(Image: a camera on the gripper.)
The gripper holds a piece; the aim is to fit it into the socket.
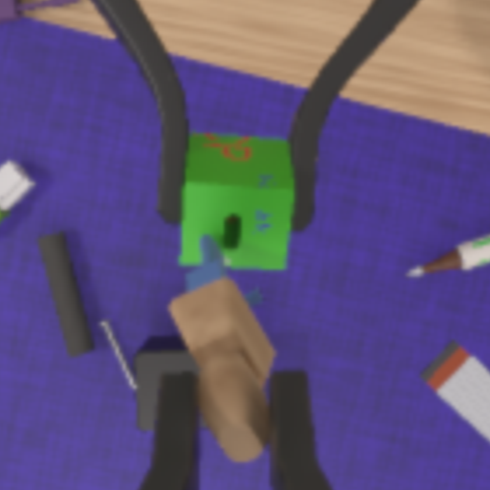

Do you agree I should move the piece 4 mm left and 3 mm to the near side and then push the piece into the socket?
No. That move goes the wrong way. Swing the piece's rear end 6 degrees left, pivoting on its tip. Twist it 29 degrees clockwise, as seen from its rear end. Shift the piece 4 mm right and 3 mm to the near side. Then guide it straight in.
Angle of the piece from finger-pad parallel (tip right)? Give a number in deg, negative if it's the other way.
-6
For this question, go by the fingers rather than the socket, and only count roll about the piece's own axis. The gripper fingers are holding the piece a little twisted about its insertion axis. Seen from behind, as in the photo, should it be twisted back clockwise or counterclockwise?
Clockwise
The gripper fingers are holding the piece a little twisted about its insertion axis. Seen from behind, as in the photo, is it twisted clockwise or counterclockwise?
Counterclockwise
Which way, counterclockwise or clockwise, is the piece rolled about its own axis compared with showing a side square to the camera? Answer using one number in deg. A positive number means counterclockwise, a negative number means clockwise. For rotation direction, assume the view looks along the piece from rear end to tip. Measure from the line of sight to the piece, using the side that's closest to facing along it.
+19
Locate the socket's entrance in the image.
(232, 232)
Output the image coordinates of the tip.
(211, 248)
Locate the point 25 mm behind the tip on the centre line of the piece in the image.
(223, 329)
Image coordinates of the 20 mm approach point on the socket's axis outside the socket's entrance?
(232, 293)
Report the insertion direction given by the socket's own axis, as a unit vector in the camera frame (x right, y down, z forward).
[-0.08, -0.52, 0.85]
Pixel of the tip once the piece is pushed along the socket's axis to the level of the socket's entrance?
(211, 244)
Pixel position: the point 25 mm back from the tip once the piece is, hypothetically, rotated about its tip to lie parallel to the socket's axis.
(208, 329)
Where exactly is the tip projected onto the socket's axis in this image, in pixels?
(232, 236)
